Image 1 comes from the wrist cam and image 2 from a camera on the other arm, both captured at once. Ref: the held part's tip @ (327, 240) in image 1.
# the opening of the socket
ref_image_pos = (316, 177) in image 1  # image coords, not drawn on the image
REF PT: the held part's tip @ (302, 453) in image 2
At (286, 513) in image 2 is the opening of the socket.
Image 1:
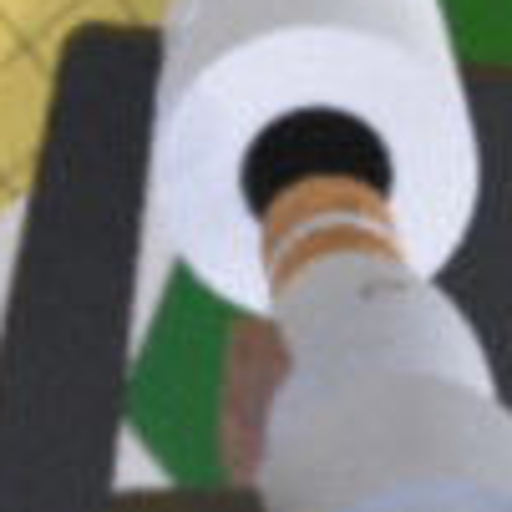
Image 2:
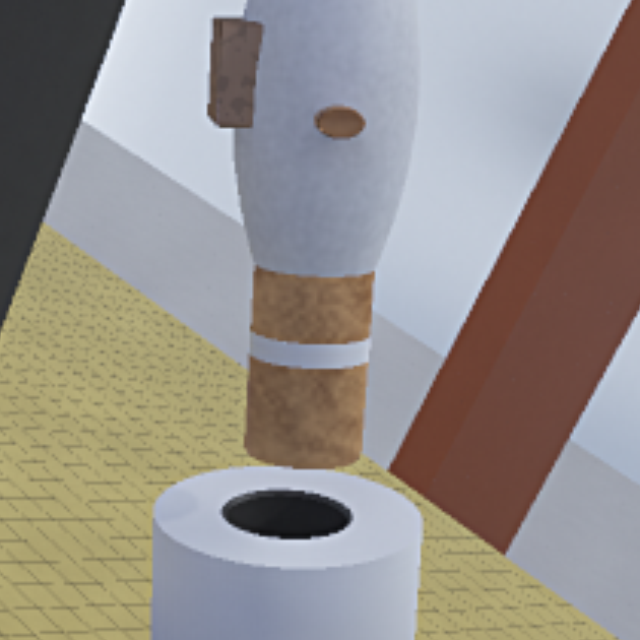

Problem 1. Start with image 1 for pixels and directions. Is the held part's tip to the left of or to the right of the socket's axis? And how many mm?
0.2 mm right
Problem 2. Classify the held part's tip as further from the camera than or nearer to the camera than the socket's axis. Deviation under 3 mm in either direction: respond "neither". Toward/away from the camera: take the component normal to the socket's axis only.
neither
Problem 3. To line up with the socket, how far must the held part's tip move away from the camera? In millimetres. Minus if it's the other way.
-2.1
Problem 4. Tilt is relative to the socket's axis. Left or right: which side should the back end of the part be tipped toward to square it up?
Left
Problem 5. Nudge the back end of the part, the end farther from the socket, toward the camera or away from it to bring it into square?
Away from it
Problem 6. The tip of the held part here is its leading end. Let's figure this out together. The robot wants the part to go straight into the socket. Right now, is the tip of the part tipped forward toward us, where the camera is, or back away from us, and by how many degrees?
Back away from us, 3.8 degrees.
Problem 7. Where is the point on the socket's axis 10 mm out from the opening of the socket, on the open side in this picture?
(324, 237)
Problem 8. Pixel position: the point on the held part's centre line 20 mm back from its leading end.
(358, 355)
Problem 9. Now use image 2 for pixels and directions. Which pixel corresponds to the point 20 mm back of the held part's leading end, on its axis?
(319, 192)
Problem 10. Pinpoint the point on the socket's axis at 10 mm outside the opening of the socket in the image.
(292, 392)
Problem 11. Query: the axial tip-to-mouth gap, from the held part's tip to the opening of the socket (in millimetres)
5.7
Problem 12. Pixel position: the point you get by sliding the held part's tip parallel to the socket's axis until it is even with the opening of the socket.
(299, 523)
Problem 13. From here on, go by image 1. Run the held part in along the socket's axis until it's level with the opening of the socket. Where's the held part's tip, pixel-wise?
(323, 205)
